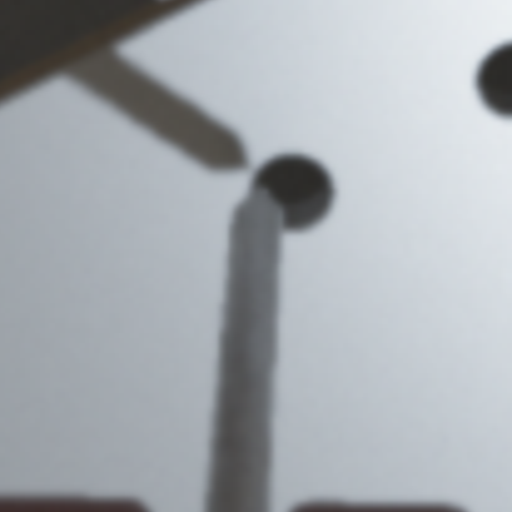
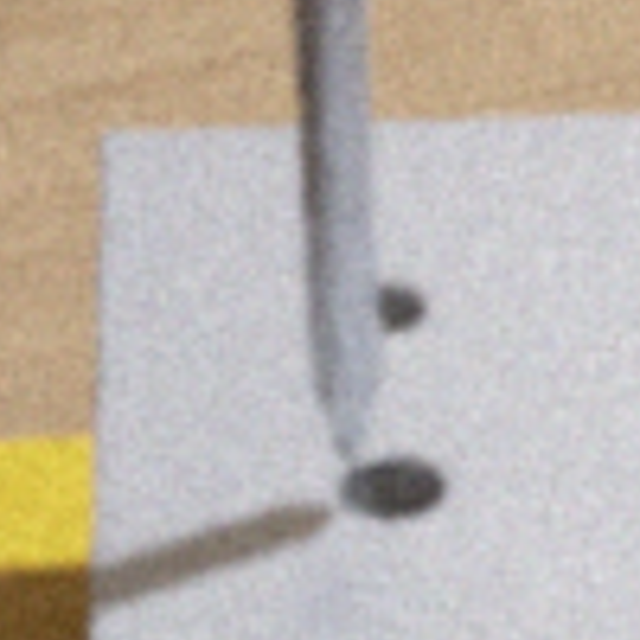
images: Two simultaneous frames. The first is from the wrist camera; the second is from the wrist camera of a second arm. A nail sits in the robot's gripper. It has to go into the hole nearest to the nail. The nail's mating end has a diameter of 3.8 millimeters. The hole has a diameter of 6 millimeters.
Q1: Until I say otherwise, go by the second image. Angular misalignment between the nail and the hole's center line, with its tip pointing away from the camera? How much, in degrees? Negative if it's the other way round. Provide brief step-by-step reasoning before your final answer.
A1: Tip at (349, 467)
20 mm back along its center line: (336, 161)
If it were straight, that would be at (341, 155)
The difference has a component of 5.4 px closer to the camera
At about 9.63 px/mm, that's 5.4 / 9.63 = 0.6 mm
Its rear end leans asin(0.6 / 20) = 2° that way, so its tip points farther from the camera
Answer: 2
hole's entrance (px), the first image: (292, 193)
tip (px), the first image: (259, 189)
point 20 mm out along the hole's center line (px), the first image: (296, 309)
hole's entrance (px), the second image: (391, 485)
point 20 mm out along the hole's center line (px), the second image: (386, 179)
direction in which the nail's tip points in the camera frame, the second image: [-0.04, 0.83, 0.55]
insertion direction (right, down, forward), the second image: [-0.05, 0.85, 0.53]
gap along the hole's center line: 2.5 mm
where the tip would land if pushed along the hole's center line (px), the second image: (350, 503)
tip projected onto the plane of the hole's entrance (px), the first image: (259, 176)
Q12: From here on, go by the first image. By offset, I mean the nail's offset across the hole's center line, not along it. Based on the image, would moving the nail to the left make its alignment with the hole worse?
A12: Yes
